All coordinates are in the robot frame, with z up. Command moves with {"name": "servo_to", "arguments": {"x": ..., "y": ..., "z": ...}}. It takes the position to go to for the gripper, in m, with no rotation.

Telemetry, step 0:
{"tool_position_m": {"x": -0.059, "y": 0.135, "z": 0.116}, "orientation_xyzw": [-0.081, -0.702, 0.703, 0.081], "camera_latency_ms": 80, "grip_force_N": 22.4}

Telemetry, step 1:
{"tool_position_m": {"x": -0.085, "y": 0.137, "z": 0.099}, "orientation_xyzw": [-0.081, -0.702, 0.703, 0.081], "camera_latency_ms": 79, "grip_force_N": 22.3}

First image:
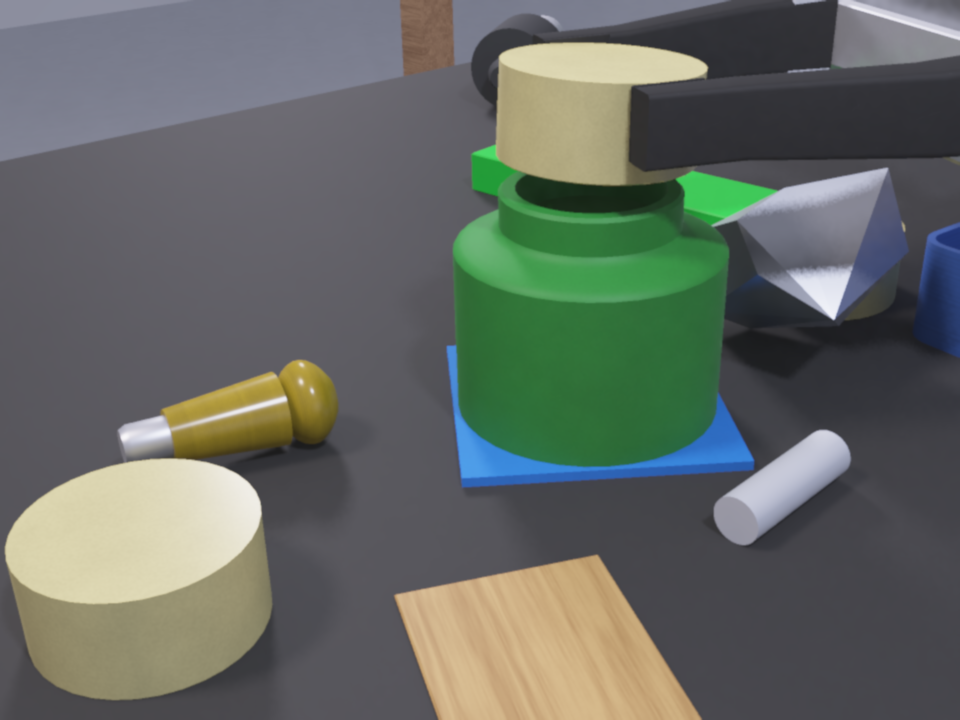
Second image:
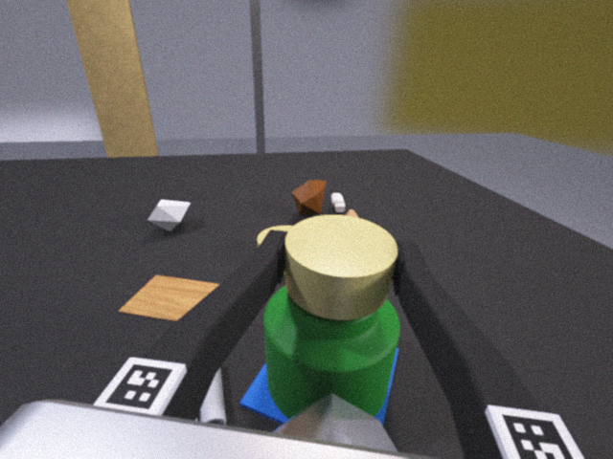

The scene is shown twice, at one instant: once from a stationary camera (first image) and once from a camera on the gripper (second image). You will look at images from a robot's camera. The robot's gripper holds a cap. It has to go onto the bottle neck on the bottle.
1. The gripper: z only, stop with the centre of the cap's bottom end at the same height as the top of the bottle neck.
{"name": "servo_to", "arguments": {"x": -0.085, "y": 0.137, "z": 0.091}}
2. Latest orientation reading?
[-0.081, -0.702, 0.703, 0.081]
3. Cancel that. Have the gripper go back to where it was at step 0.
{"name": "servo_to", "arguments": {"x": -0.059, "y": 0.135, "z": 0.116}}
